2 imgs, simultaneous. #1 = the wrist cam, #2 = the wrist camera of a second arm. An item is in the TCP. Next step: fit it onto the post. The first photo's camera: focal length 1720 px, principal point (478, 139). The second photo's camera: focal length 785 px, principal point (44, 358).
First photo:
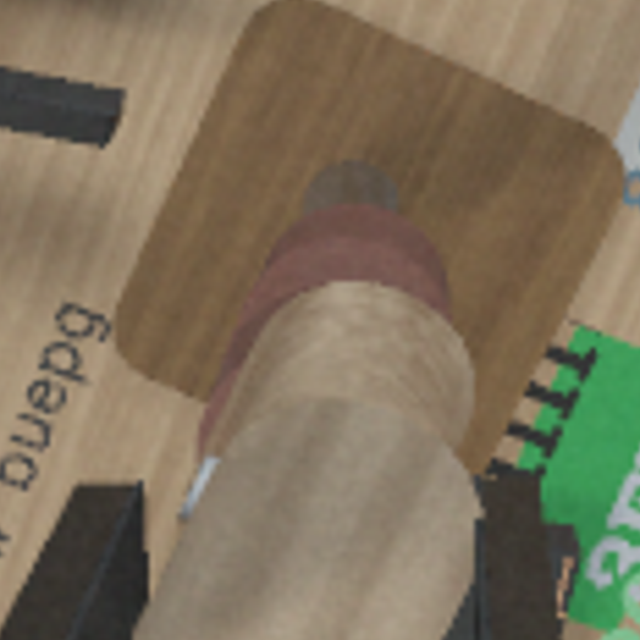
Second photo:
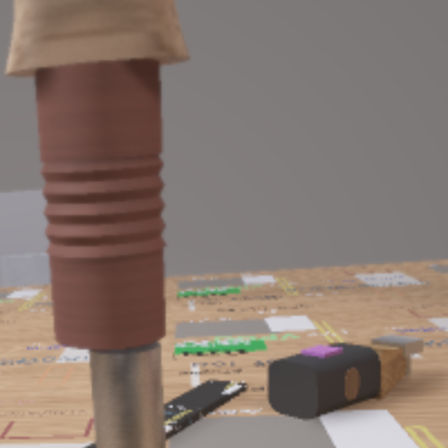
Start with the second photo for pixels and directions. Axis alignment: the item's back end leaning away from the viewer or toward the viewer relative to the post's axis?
Toward
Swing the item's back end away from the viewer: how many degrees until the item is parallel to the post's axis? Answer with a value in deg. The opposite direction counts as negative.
3
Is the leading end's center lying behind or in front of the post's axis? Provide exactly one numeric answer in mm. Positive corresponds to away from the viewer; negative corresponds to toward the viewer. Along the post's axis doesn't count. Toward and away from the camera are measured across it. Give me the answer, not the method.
-0.5
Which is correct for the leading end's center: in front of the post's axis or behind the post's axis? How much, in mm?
0.5 mm in front
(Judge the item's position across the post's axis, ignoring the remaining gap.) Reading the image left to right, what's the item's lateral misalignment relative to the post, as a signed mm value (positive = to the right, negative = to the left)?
-3.1 mm
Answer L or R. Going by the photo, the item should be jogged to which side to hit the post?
R
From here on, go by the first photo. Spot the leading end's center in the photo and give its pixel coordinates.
(354, 294)
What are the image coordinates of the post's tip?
(350, 311)
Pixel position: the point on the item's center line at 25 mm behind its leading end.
(343, 355)
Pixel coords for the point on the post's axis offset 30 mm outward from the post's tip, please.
(350, 386)
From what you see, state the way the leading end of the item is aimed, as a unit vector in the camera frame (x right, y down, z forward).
[-0.02, -0.20, 0.98]
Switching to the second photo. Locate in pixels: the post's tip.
(124, 346)
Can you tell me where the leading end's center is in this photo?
(110, 336)
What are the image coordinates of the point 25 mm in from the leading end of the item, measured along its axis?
(104, 225)
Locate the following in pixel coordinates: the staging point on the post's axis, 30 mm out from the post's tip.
(116, 213)
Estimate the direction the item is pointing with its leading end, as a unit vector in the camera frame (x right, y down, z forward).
[0.07, 0.96, 0.26]
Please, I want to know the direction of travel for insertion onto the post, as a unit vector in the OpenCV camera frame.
[0.08, 0.97, 0.21]
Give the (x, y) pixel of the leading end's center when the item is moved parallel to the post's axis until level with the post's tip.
(110, 347)
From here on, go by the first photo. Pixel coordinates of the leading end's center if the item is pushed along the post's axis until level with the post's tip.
(354, 289)
